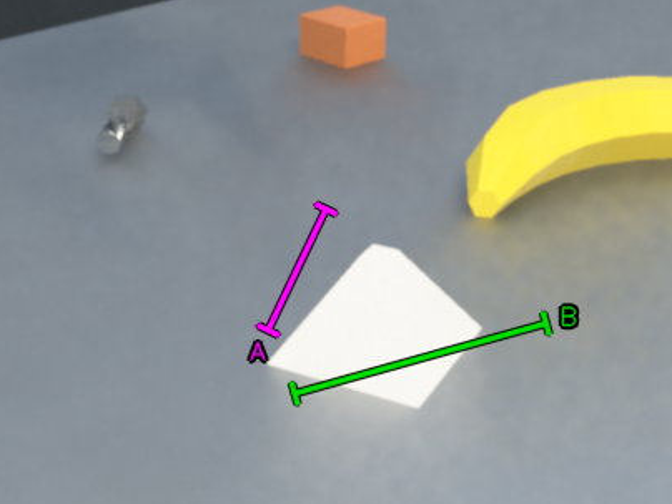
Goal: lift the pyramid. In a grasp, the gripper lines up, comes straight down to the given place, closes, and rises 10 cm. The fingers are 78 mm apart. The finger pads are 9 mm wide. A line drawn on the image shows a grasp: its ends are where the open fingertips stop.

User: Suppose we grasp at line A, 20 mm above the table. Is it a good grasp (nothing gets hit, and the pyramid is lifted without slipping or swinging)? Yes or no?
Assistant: No
